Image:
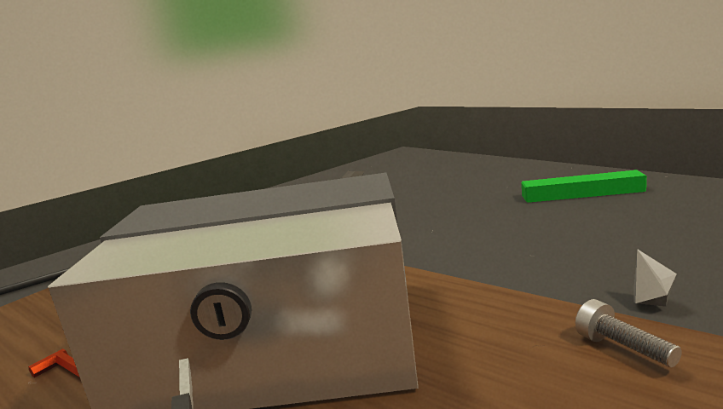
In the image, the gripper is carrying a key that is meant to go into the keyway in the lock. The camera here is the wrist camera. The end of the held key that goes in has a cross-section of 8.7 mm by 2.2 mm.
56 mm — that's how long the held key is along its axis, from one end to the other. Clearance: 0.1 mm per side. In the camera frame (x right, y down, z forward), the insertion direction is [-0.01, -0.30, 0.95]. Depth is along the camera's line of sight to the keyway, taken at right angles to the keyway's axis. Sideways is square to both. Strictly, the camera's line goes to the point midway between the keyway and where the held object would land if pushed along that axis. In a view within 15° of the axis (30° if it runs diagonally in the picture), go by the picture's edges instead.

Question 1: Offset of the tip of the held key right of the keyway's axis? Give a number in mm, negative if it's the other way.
-2.1
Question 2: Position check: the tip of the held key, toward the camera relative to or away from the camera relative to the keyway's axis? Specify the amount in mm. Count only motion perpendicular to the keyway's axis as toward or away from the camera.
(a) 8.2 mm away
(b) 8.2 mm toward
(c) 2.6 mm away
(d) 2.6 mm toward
d
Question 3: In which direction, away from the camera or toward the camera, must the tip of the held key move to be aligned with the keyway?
away
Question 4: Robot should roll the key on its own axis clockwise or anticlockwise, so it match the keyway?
anticlockwise
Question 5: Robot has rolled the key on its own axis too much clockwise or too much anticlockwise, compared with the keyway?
clockwise
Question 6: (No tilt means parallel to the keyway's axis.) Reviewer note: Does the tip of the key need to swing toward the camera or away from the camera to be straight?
The tip needs to swing 12° toward the camera.
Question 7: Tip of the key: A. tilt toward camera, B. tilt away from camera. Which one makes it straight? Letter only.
A
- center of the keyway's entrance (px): [219, 314]
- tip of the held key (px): [185, 368]
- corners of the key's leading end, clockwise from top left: [180, 364], [189, 362], [190, 371], [181, 373]
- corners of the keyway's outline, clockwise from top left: [213, 303], [220, 302], [226, 325], [219, 326]
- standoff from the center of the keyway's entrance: 33.5 mm
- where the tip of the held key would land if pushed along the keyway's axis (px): [216, 305]
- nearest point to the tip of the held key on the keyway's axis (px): [189, 378]
